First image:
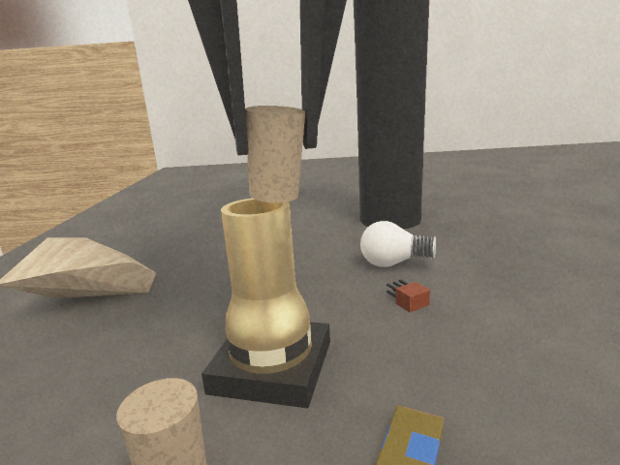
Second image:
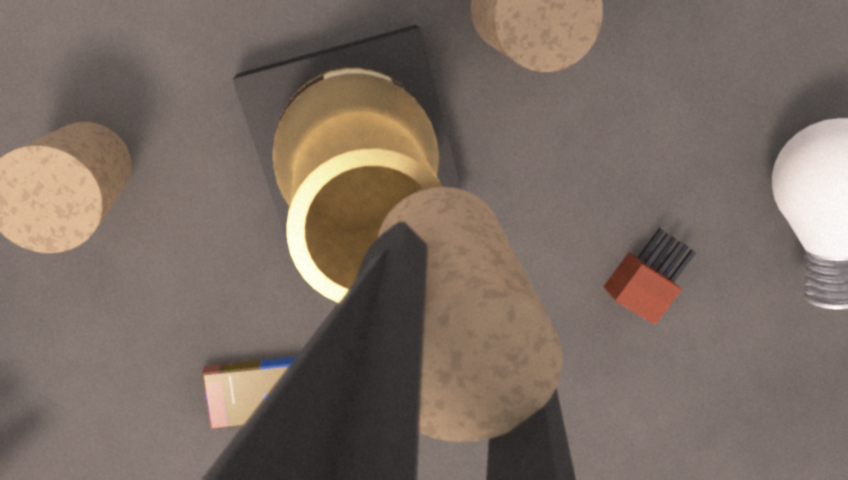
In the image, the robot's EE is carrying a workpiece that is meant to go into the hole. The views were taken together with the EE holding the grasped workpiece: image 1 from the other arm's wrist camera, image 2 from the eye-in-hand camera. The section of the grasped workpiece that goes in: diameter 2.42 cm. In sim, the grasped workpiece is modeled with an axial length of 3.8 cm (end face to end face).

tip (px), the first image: (273, 194)
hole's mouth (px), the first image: (255, 206)
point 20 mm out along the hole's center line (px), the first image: (250, 161)
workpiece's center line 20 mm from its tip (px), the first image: (274, 151)
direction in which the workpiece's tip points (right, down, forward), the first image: [-0.05, 0.91, 0.42]
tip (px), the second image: (439, 244)
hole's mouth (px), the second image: (371, 231)
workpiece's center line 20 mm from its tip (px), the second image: (454, 302)
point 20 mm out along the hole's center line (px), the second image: (380, 270)
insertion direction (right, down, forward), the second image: [-0.13, -0.32, 0.94]
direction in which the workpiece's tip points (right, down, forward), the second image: [-0.10, -0.45, 0.89]
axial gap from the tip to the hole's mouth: 2.6 mm
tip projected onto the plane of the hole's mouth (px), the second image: (437, 240)
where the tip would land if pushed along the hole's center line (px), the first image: (274, 199)
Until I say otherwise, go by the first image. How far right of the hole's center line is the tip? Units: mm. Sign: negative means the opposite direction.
8.9
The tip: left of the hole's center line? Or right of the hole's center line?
right
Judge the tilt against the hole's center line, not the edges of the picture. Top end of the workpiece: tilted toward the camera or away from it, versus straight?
Toward
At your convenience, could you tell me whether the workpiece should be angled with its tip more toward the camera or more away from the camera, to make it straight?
Toward
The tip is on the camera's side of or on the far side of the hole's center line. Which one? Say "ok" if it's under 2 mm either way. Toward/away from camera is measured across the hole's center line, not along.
far side
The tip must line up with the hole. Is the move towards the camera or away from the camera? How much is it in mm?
8.6 mm towards
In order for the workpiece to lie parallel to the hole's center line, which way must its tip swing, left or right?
right
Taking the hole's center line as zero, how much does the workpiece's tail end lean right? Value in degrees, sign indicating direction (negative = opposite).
6
